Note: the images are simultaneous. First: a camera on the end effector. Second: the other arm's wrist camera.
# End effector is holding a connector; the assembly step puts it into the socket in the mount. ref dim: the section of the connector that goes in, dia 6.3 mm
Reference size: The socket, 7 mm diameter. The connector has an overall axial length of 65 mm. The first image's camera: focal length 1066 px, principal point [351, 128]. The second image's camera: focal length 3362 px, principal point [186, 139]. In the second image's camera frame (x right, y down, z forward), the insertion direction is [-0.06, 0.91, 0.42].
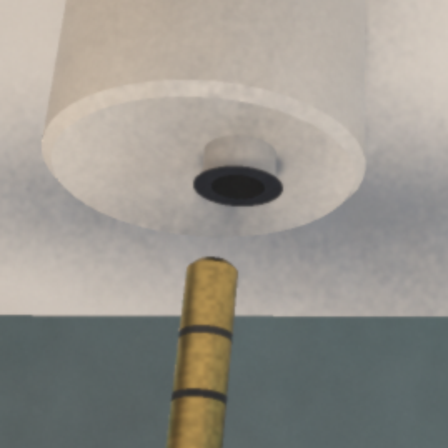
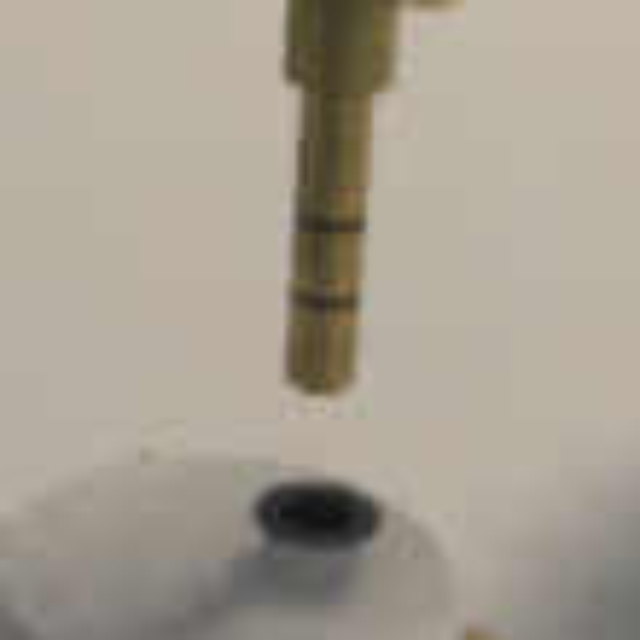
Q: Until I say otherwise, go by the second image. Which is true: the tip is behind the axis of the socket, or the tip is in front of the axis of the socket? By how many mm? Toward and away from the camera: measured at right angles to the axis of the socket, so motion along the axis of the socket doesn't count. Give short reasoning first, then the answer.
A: The second image: tip at [319, 385], socket at [317, 515]
The first image: tip at [213, 263], socket at [238, 186]
Let g be the gap along the axis, d the offset away from the second image's camera, and s the offset to the right in the second image
s ≈ -0.8 mm
In the second image it looks 11.5 mm out along the axis: 0.86 g + 0.51 d = 11.5
In the first image it looks 9.6 mm out along the axis: 0.89 g - 0.35 d - 0.28 s = 9.6
Solving: g = 11.7 mm, d = 2.9 mm
Answer: 2.9 mm behind
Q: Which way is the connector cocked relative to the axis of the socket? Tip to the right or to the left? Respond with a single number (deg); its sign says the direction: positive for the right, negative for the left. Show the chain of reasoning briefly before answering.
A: Tip at [319, 385]
30 mm back along its center line: [339, 75]
If it were straight, that would be at [344, 78]
The difference has a component of 6.2 px to the left
At about 11.66 px/mm, that's 6.2 / 11.66 = 0.5 mm
Its rear end leans asin(0.5 / 30) = 1° that way, so its tip points to the right
Answer: 1
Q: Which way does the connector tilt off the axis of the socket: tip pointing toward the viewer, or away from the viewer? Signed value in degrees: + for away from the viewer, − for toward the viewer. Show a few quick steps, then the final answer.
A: Tip at [319, 385]
30 mm back along its center line: [339, 75]
If it were straight, that would be at [344, 78]
The difference has a component of 2.6 px away from the viewer
At about 4.64 px/mm, that's 2.6 / 4.64 = 0.6 mm
Its rear end leans asin(0.6 / 30) = 1° that way, so its tip points toward the viewer
Answer: -1
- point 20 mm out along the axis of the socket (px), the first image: [228, 334]
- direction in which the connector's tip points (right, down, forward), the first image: [0.03, -0.86, 0.51]
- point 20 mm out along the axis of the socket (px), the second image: [334, 319]
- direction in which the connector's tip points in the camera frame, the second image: [-0.04, 0.92, 0.40]
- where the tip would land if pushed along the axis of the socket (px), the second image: [309, 497]
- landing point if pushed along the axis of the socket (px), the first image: [219, 179]
